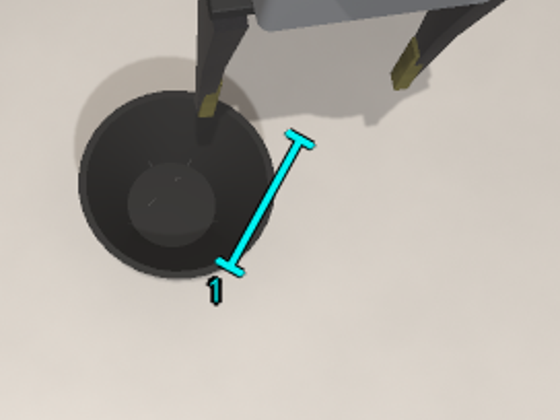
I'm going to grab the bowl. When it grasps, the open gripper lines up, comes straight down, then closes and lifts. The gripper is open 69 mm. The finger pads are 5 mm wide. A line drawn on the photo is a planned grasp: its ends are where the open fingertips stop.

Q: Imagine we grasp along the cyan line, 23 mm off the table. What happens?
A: A finger hits the bowl on the way in.
